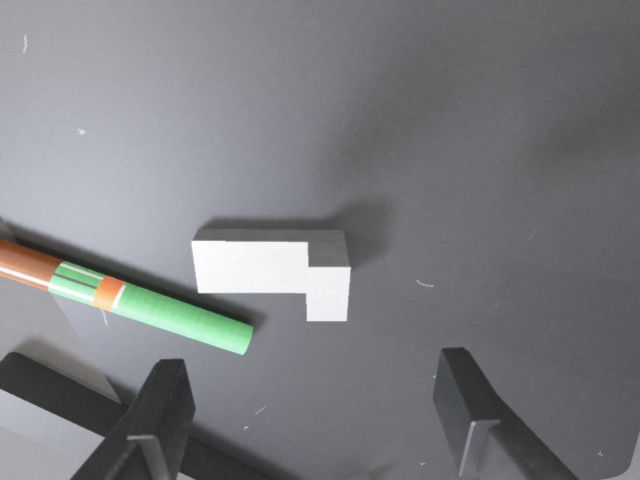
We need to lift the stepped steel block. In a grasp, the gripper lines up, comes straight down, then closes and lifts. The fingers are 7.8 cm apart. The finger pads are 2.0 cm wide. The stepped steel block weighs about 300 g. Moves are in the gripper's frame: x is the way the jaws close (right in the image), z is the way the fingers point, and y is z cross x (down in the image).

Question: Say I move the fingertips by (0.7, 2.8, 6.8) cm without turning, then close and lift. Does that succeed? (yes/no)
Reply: yes

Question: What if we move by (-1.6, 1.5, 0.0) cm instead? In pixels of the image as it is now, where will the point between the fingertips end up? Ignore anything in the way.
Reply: (266, 413)

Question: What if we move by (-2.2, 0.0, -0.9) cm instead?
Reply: (242, 406)

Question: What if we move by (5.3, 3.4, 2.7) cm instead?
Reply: (439, 382)
